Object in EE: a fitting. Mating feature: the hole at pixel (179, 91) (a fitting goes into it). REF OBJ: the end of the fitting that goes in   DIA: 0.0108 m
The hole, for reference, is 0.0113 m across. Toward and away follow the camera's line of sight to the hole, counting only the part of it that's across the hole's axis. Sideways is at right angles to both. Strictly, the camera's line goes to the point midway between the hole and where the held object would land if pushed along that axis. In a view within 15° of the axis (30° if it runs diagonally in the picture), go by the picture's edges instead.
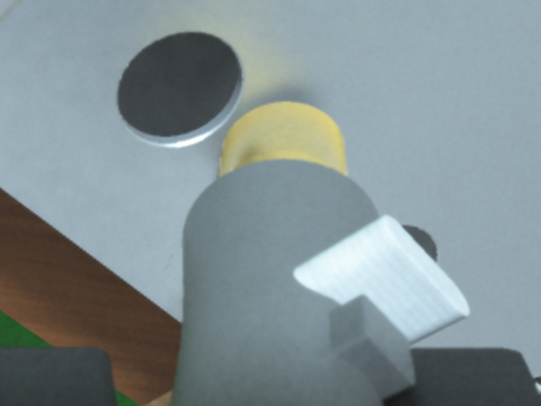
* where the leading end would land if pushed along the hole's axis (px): (275, 143)
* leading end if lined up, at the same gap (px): (184, 100)
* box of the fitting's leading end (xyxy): [224, 102, 341, 201]
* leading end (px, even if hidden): (281, 153)
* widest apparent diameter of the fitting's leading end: 118 px
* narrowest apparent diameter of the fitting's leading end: 98 px
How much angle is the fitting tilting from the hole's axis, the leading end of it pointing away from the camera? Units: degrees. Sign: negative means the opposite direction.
14
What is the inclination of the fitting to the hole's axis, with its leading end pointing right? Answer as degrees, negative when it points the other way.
13
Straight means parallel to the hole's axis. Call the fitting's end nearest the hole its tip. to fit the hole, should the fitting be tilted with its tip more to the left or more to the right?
left
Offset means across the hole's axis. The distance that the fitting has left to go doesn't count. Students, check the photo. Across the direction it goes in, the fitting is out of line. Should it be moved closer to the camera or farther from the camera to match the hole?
Closer
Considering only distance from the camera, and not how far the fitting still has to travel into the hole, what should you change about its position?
Move it closer to the camera
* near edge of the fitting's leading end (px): (260, 107)
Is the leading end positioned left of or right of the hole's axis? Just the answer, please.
right
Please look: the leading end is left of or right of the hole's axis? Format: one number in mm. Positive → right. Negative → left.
5.1
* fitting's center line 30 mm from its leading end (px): (275, 338)
